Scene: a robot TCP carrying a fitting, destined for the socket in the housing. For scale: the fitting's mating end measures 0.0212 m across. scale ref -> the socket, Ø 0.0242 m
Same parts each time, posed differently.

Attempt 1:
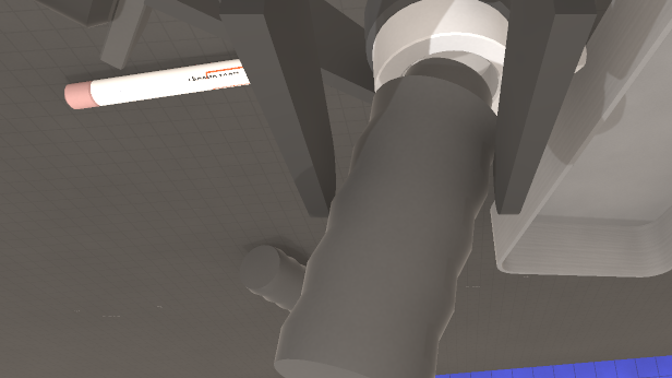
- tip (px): [449, 89]
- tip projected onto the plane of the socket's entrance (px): [447, 77]

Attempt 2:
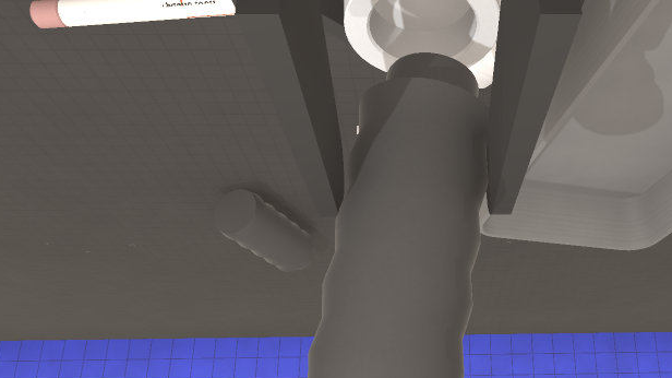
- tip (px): [433, 81]
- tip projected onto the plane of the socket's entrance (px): [432, 47]

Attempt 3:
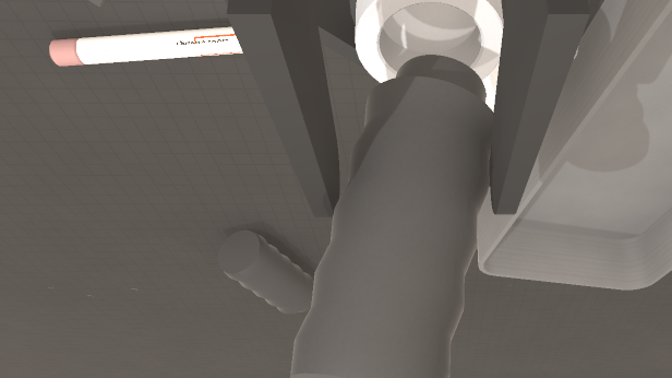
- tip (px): [441, 85]
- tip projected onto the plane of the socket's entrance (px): [440, 49]

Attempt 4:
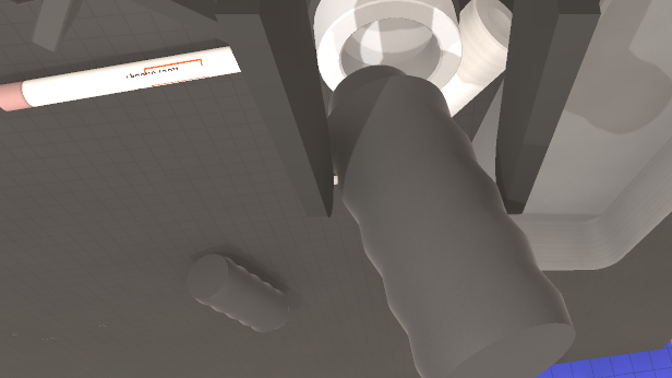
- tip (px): [370, 100]
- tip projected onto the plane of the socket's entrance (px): [364, 64]

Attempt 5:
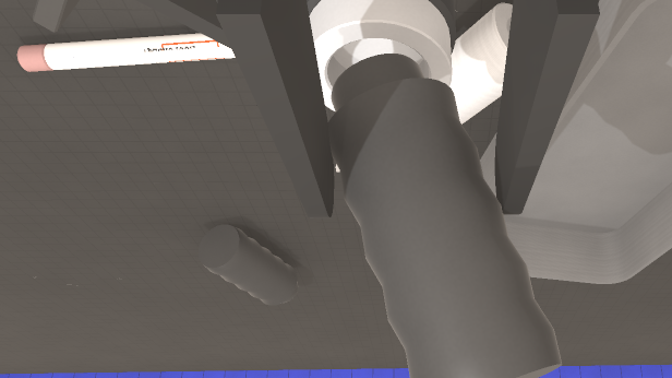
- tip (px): [375, 82]
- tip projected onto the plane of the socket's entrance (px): [375, 56]

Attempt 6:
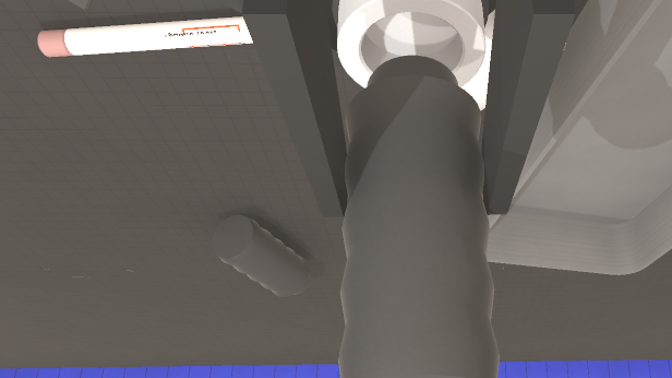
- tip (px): [412, 86]
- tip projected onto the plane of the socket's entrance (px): [412, 53]

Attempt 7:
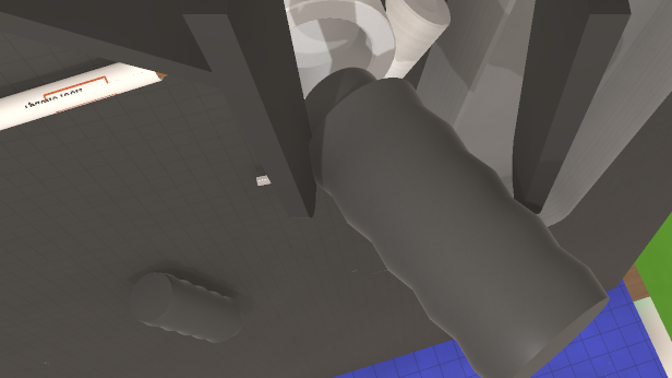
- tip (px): [335, 104]
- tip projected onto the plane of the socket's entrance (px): [324, 73]
